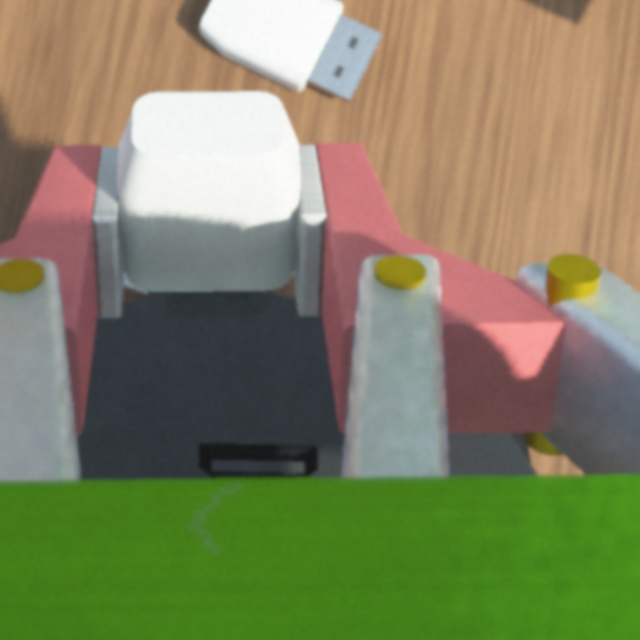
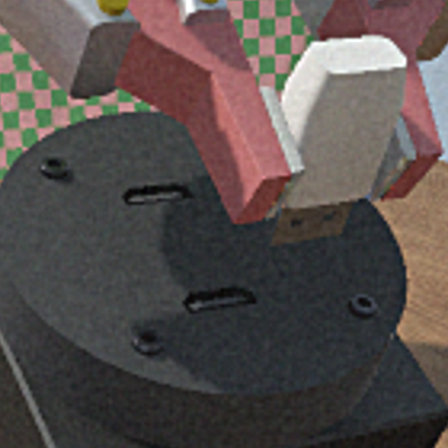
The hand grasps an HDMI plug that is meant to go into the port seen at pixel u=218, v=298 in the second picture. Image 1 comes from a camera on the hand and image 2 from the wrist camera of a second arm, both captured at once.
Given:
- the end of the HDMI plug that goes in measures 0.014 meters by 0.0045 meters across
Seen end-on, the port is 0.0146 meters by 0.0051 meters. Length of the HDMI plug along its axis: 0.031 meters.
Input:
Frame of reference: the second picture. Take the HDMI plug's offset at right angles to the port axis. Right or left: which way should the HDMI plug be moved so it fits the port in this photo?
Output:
left
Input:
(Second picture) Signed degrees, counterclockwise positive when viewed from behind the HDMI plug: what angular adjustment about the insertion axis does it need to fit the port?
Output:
-2
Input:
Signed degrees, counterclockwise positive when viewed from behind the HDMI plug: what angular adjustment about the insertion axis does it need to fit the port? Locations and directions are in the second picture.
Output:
-2
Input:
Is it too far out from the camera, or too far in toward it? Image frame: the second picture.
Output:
Too far in toward the camera, 3.8 mm.
